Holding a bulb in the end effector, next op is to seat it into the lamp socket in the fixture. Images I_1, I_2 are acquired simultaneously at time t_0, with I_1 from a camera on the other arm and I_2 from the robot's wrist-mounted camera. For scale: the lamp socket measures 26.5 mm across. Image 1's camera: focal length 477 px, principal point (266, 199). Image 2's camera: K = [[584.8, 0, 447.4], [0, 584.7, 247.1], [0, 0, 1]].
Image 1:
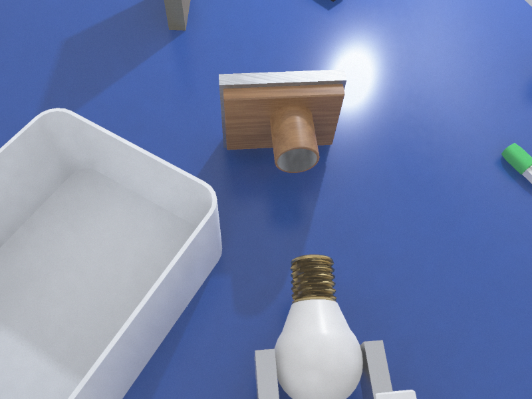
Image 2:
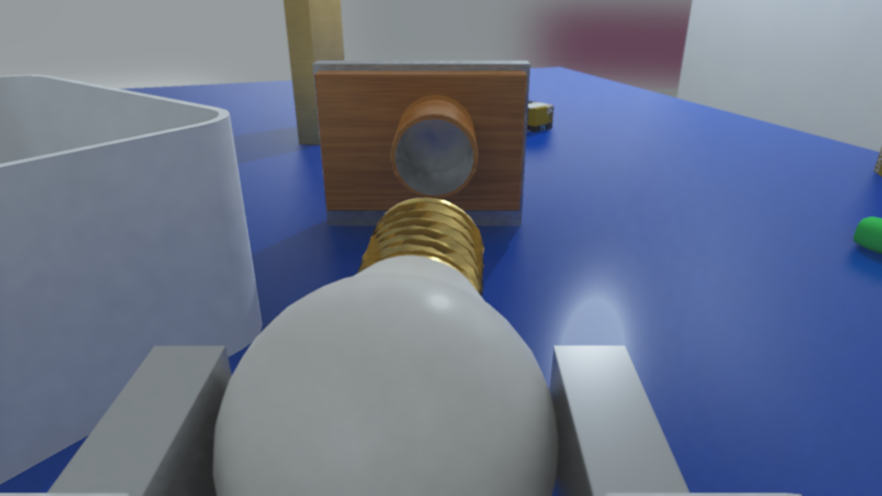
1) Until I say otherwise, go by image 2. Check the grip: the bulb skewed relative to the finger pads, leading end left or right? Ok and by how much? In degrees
4° right

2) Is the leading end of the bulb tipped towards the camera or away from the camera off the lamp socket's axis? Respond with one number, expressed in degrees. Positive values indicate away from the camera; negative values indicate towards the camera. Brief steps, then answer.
Leading end at (427, 246)
50 mm back along its center line: (396, 408)
If it were straight, that would be at (417, 385)
The difference has a component of 26.3 px away from the camera
At about 5.3 px/mm, that's 26.3 / 5.3 = 5.0 mm
Its rear end leans asin(5.0 / 50) = 6° that way, so its leading end points towards the camera
Answer: -6

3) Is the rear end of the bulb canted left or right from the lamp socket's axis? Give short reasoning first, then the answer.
Leading end at (427, 246)
50 mm back along its center line: (396, 408)
If it were straight, that would be at (417, 385)
The difference has a component of 19.5 px left
At about 6.62 px/mm, that's 19.5 / 6.62 = 2.9 mm
Its rear end leans asin(2.9 / 50) = 3° that way, so its leading end points right
Answer: Left
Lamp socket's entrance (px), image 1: (297, 160)
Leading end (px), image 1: (311, 260)
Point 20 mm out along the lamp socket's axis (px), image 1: (300, 186)
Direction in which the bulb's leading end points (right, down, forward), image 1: [-0.02, -0.90, 0.43]
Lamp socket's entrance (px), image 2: (434, 158)
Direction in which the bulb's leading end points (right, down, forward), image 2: [0.07, -0.50, 0.86]
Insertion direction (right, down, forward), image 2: [0.00, -0.42, 0.91]
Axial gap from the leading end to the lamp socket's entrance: 72.1 mm
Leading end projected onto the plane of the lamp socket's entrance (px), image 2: (434, 158)
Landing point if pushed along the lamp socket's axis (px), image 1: (297, 160)
